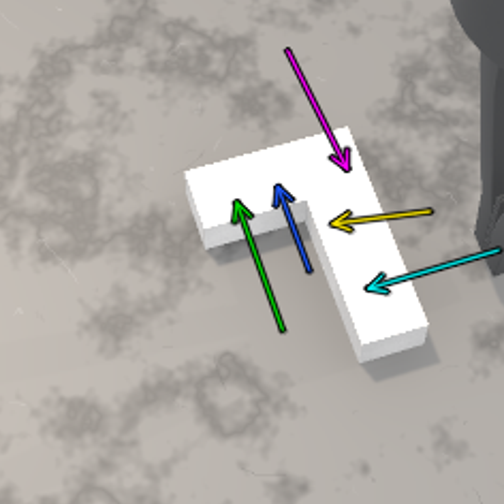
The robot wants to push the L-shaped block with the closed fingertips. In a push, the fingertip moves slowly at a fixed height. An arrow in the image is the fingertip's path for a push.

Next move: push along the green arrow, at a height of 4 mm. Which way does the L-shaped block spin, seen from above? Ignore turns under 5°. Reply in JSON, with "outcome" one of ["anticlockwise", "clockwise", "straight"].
{"outcome": "clockwise"}

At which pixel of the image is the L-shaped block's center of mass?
[318, 227]

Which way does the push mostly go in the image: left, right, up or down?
up

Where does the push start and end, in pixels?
From [282, 330] to [236, 202]
